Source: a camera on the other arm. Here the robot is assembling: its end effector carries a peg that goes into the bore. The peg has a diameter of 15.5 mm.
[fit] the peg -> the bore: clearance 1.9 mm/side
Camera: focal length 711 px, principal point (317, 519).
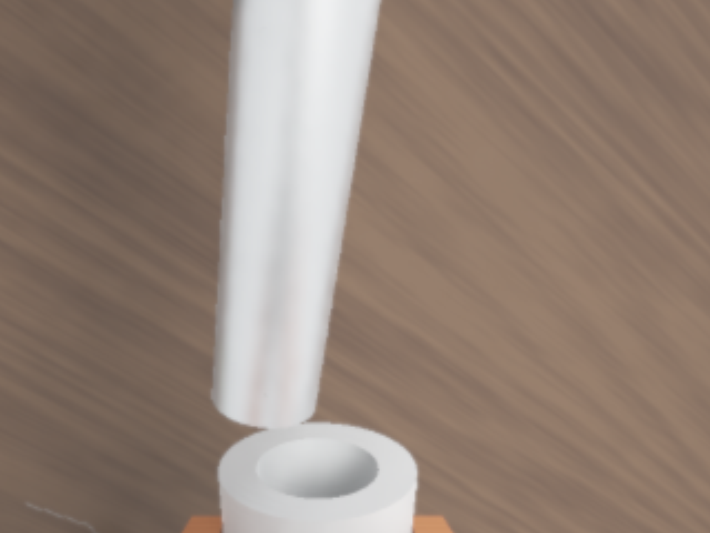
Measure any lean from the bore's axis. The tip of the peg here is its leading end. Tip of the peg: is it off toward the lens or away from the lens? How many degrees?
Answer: Away from the lens, 6°

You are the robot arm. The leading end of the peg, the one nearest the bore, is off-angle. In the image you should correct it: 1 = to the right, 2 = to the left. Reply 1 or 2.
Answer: 1

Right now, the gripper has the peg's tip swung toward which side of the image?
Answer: Left

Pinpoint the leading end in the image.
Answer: (264, 399)

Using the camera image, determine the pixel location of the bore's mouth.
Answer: (317, 466)

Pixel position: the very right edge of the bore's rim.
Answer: (378, 465)

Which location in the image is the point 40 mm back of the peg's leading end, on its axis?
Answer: (296, 94)

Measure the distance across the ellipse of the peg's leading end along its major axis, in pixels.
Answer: 104 px

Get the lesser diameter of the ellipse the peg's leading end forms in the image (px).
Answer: 53 px

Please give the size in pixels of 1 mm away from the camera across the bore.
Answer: 3.1

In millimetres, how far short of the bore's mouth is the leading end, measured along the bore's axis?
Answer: 11.0 mm

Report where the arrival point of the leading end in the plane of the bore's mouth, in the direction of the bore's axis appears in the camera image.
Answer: (266, 463)

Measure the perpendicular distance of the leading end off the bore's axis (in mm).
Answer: 8.1 mm
